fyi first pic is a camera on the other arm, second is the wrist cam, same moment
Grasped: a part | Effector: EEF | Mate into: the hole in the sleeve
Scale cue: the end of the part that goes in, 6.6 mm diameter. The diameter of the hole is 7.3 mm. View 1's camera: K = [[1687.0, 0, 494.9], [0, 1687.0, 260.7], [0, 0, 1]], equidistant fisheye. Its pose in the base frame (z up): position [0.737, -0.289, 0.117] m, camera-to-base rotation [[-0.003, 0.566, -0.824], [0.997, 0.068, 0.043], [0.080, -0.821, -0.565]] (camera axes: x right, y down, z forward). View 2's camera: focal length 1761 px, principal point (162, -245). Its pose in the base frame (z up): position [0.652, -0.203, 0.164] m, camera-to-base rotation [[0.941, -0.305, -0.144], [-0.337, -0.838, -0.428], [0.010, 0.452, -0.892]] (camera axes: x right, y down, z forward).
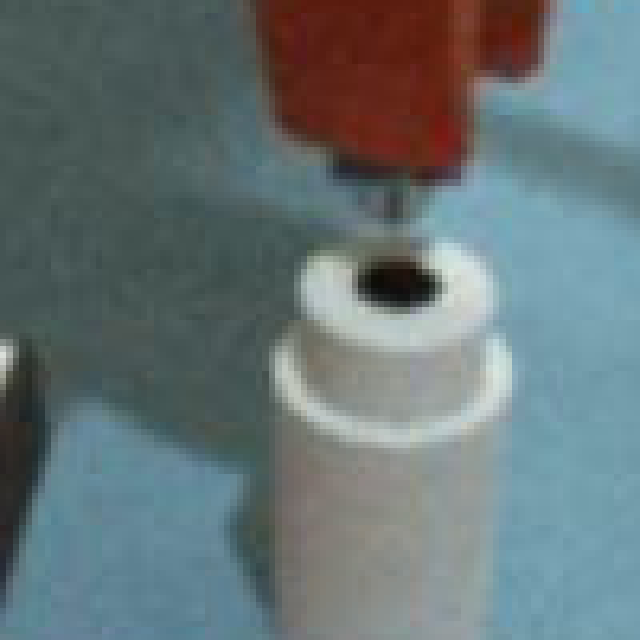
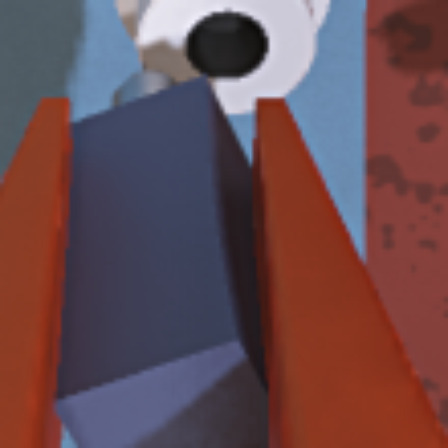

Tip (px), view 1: (394, 209)
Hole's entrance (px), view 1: (397, 285)
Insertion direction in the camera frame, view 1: [-0.08, 0.82, 0.56]
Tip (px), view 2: (149, 93)
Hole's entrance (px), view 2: (226, 46)
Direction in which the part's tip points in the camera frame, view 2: [-0.05, -0.45, 0.89]
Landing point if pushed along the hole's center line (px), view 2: (149, 76)
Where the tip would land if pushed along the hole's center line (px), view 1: (393, 232)
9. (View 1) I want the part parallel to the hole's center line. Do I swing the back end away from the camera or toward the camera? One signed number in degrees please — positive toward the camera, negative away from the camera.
-2
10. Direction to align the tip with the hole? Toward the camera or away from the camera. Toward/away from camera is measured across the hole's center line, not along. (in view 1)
Toward
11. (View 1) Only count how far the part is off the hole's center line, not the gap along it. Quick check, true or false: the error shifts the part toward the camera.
False
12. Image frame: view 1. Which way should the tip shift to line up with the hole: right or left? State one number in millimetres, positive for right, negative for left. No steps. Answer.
0.6
